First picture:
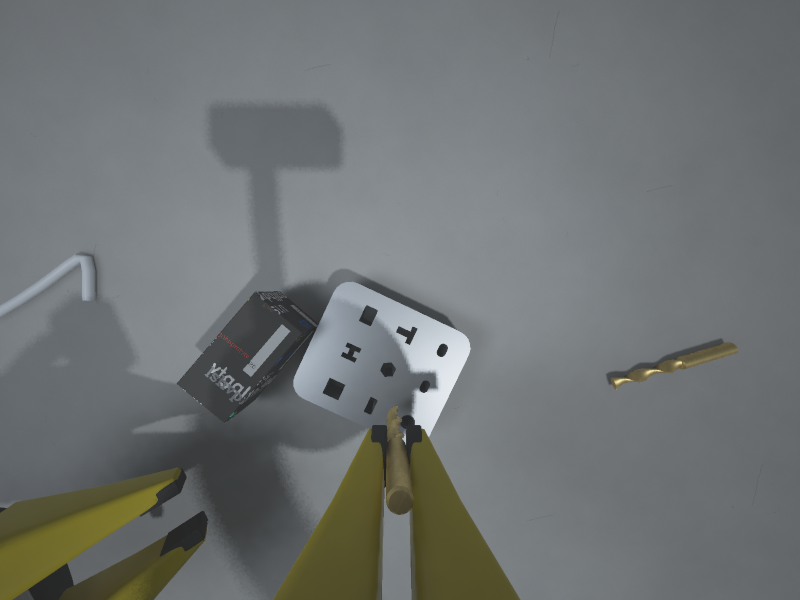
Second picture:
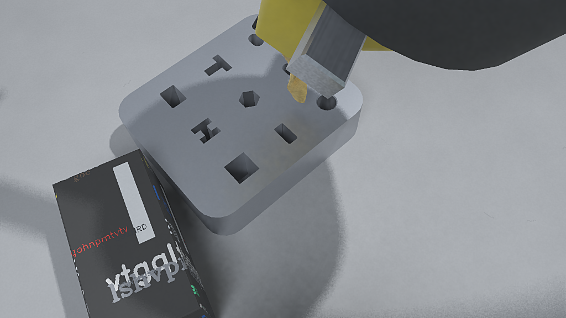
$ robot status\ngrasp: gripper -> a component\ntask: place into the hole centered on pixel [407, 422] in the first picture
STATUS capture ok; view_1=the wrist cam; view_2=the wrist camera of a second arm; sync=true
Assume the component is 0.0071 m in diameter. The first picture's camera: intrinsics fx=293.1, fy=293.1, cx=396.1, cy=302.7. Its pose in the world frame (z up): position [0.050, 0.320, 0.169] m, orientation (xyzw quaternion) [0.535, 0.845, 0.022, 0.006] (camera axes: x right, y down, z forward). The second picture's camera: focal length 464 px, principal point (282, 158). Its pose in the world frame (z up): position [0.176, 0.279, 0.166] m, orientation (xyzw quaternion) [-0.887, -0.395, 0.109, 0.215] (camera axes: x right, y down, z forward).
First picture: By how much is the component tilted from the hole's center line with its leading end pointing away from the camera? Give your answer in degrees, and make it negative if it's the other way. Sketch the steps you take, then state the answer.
If it were straight, the component would be seen about 23° from end-on
It's seen about 17° from end-on
Its rear end leans 23 - 17 = 6° nearer to the camera, so its leading end points further from the camera
Final answer: +6
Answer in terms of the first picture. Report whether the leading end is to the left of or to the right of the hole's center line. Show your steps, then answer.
Leading end at (393, 412), hole at (407, 422)
Gap along the axis ≈ 7.6 mm
Pushed straight in, it lands at (393, 405)
Its miss has a component of 12.6 px to the left
Scale that way ≈ 1.92 px/mm
Offset = 12.6 / 1.92 = 6.6 mm
Final answer: left
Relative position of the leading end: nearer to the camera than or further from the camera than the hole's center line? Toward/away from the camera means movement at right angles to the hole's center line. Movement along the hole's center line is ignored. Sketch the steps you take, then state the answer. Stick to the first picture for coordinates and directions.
The first picture: leading end at (393, 412), hole at (407, 422)
The second picture: leading end at (298, 97), hole at (326, 101)
Let g be the gap along the axis, d the offset away from the first picture's camera, and s the offset to the right in the first picture
s ≈ -6.6 mm
In the first picture it looks -5.5 mm out along the axis: 0.42 g + 0.91 d + 0.04 s = -5.5
In the second picture it looks 0.7 mm out along the axis: 0.57 g - 0.17 d + 0.8 s = 0.7
Solving: g = 7.7 mm, d = -9.3 mm
Final answer: nearer
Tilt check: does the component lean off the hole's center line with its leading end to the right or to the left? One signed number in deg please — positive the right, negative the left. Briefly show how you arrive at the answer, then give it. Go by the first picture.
Leading end at (393, 412)
50 mm back along its center line: (397, 460)
If it were straight, that would be at (394, 476)
The difference has a component of 4.0 px to the right
At about 3.1 px/mm, that's 4.0 / 3.1 = 1.3 mm
Its rear end leans asin(1.3 / 50) = 1° that way, so its leading end points to the left
Final answer: -1
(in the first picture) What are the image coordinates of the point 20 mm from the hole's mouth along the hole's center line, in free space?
(409, 442)
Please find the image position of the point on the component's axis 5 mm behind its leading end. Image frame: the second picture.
(297, 88)
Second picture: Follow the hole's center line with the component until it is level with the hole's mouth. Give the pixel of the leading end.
(298, 108)
